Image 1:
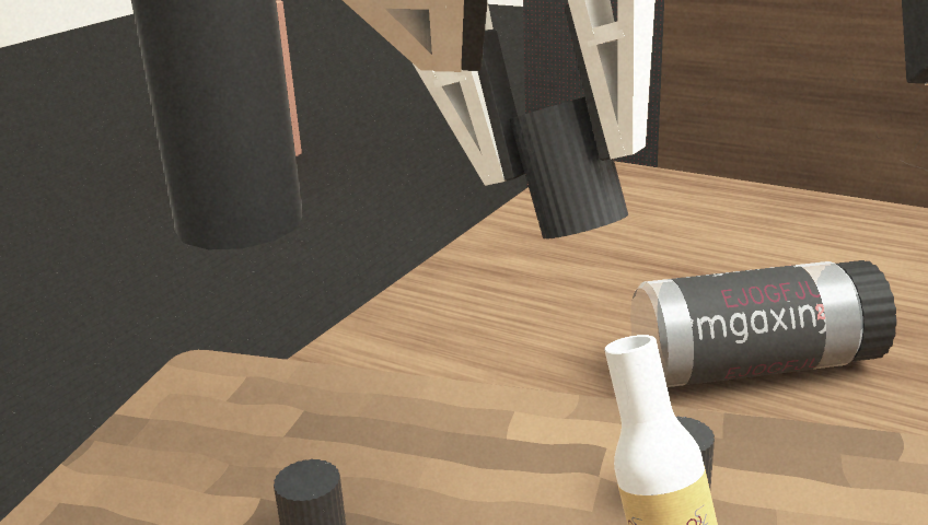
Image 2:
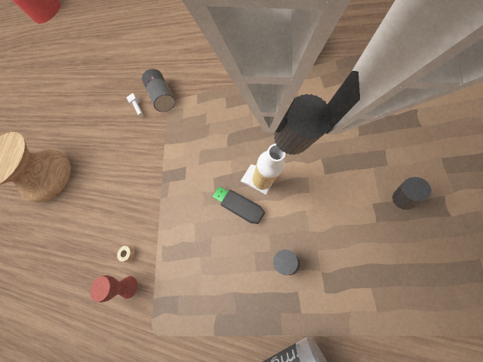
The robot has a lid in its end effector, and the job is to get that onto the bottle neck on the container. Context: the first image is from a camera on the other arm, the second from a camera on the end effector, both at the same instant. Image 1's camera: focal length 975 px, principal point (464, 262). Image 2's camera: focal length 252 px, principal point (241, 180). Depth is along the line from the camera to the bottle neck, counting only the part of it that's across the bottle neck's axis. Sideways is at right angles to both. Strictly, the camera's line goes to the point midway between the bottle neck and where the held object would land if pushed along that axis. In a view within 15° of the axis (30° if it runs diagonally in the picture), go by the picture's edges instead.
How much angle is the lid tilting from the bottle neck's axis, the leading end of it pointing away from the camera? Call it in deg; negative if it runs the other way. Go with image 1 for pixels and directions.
-2.9
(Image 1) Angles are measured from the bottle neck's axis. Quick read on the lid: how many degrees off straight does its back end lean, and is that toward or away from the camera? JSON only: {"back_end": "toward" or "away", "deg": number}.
{"back_end": "away", "deg": 2.9}
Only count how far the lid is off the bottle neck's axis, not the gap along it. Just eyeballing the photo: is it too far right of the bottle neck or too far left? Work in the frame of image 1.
It's too far left.
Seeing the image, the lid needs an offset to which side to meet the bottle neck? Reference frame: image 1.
The right
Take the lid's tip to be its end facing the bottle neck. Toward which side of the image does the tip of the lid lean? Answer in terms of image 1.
Right
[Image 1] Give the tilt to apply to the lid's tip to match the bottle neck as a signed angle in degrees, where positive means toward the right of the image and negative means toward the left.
-1.9°
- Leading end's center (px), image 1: (585, 226)
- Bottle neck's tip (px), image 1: (629, 343)
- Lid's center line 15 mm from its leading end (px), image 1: (566, 157)
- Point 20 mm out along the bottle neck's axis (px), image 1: (608, 254)
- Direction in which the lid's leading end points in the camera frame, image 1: [0.28, 0.95, 0.11]
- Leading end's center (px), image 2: (292, 136)
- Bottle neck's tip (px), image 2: (276, 152)
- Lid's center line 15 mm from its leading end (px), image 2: (301, 125)
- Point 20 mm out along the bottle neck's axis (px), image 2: (282, 141)
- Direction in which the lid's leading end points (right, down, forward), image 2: [-0.06, 0.14, 0.99]
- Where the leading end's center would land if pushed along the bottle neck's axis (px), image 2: (282, 152)
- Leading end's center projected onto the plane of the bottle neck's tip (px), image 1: (613, 345)
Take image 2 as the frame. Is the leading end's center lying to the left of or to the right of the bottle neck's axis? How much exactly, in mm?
Right, 3.1 mm
